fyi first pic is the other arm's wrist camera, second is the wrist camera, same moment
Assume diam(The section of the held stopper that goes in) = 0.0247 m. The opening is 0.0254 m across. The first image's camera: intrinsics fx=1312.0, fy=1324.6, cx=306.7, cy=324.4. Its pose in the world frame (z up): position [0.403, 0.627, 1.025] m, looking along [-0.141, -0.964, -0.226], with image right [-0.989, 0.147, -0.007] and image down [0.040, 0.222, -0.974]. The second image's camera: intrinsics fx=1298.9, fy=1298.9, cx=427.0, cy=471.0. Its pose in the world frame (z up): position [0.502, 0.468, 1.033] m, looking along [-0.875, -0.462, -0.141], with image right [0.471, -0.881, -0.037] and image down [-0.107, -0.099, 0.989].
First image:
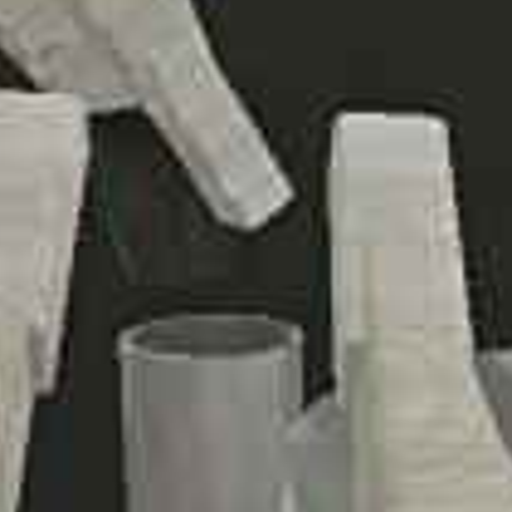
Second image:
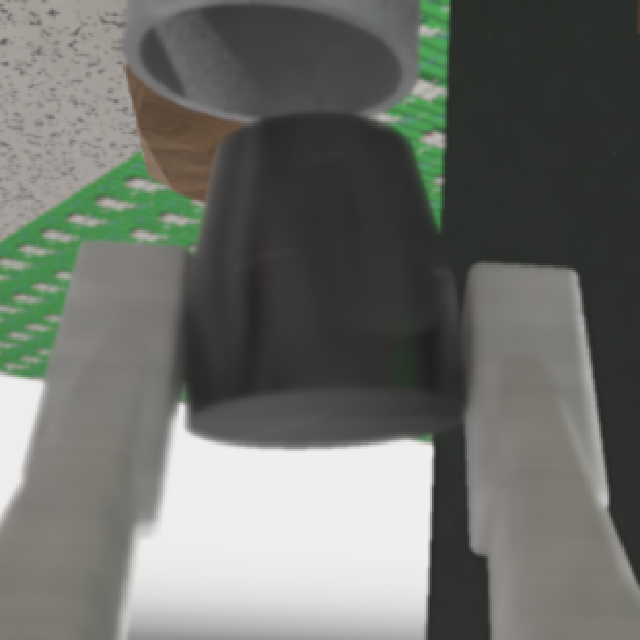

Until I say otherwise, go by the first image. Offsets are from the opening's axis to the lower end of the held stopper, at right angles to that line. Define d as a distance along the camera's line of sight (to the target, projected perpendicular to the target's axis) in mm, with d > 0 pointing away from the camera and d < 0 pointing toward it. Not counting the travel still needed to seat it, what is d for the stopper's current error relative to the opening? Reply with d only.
3.4
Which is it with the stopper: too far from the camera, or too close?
Too far from the camera, 3.4 mm.
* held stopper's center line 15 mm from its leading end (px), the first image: [177, 177]
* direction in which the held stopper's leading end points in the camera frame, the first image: [0.09, 0.98, 0.16]
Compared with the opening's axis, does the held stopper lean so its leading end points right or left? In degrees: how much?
right, 4°
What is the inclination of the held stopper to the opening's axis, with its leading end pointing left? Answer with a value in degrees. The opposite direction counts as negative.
-4
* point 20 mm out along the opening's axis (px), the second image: [260, 267]
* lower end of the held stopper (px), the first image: [187, 273]
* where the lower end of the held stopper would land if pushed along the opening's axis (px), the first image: [189, 330]
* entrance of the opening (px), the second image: [272, 67]
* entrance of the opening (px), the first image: [211, 335]
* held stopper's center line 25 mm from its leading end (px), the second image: [328, 412]
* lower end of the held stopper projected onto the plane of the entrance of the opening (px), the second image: [319, 64]
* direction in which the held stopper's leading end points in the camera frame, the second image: [-0.07, -0.98, 0.17]
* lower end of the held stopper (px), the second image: [314, 155]
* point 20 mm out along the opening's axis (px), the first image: [208, 206]
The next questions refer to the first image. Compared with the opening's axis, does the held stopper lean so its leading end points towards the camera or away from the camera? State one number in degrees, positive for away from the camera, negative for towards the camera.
-4
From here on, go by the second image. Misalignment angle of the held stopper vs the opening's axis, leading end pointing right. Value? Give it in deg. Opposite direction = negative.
-6
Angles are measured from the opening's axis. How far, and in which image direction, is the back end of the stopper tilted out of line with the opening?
6° to the right
